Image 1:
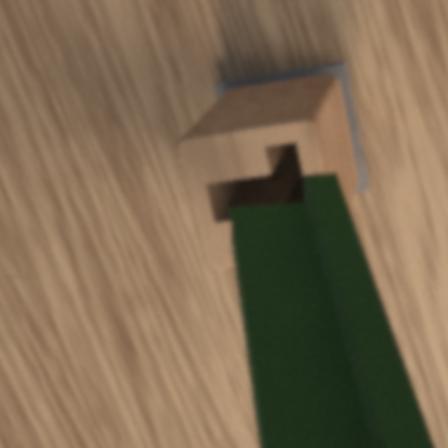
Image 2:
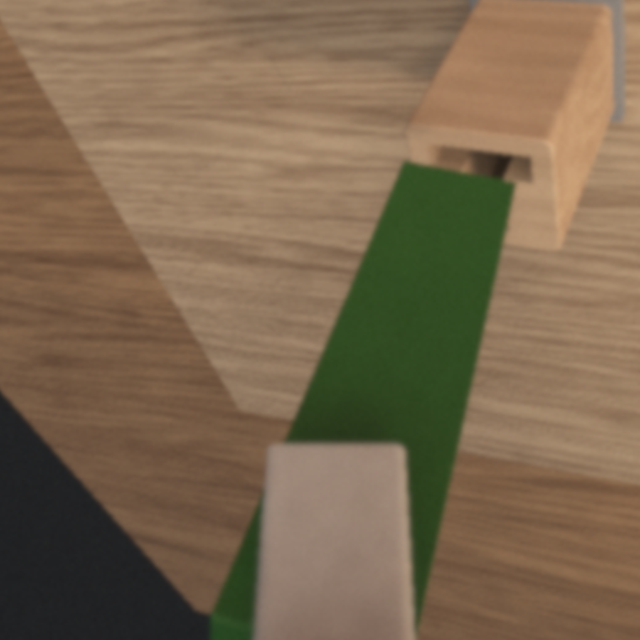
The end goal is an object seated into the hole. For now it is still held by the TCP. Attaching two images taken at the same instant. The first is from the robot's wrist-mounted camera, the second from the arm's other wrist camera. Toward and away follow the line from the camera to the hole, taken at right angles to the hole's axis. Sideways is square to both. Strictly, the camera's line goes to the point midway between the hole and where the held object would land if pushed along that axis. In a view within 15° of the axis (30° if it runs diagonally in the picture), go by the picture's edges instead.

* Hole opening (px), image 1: (257, 196)
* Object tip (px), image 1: (283, 221)
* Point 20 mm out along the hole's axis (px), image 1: (236, 233)
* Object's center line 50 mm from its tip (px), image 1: (324, 395)
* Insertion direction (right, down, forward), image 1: [0.08, -0.34, 0.94]
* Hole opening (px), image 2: (483, 190)
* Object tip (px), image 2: (452, 218)
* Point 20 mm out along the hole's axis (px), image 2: (447, 265)
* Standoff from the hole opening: 1.58 cm
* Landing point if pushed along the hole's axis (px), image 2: (480, 158)
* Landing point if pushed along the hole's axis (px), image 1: (296, 193)

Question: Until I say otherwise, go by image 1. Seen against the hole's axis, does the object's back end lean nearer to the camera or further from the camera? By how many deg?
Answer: Further, 1°

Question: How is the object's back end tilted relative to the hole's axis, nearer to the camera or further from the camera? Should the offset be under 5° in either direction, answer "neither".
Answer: neither

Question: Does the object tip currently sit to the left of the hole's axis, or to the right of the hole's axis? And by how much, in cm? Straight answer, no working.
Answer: Right, 0.65 cm

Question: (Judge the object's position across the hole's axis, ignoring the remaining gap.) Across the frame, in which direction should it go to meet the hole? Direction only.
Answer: left

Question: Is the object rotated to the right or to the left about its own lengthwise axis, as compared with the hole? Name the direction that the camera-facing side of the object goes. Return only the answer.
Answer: Right

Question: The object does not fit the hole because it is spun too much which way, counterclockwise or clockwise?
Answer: clockwise

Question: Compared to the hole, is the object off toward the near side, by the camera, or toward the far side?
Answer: Toward the near side, 4.6 mm.

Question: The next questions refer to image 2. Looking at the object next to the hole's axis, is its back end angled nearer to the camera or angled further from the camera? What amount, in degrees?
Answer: Nearer, 18°
